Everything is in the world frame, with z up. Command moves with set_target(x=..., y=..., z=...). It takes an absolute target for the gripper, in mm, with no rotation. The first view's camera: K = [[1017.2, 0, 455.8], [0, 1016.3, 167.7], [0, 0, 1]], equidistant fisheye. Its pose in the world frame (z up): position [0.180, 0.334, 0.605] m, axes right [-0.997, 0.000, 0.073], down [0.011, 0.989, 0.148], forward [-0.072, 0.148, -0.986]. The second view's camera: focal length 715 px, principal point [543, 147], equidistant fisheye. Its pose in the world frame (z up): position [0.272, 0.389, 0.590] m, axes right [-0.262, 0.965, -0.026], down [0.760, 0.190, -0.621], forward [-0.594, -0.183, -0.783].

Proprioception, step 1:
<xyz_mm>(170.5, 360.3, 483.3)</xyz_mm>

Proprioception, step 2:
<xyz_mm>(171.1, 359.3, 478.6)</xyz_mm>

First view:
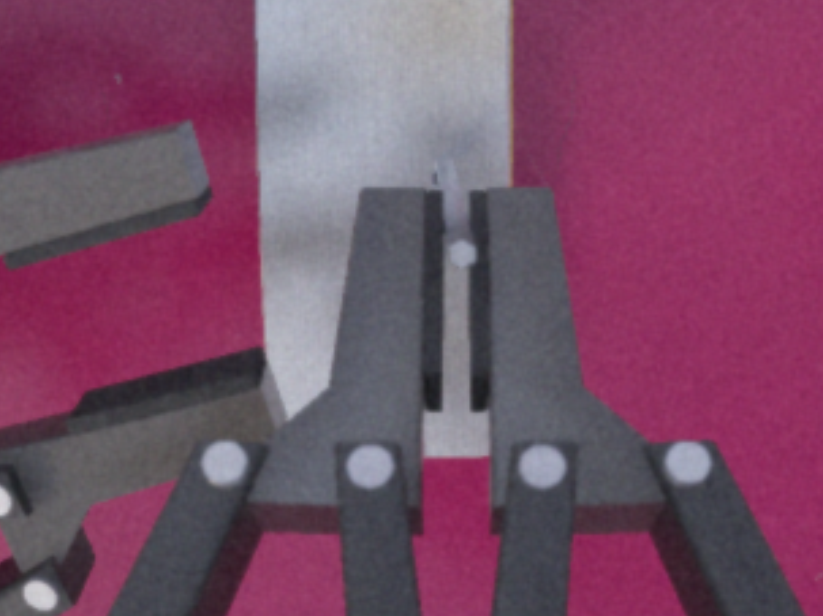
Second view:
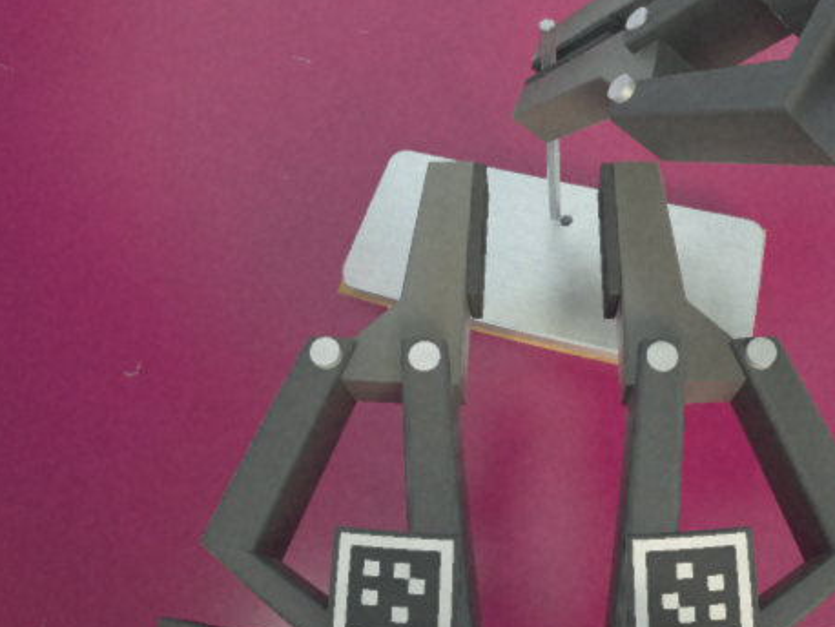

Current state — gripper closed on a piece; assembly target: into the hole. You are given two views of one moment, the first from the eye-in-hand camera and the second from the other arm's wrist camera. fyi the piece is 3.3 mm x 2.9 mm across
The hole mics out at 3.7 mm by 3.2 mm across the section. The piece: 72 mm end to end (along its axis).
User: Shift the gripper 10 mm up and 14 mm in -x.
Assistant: set_target(x=157.1, y=359.3, z=488.6)

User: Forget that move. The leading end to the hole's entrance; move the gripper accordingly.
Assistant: set_target(x=171.5, y=362.4, z=478.4)
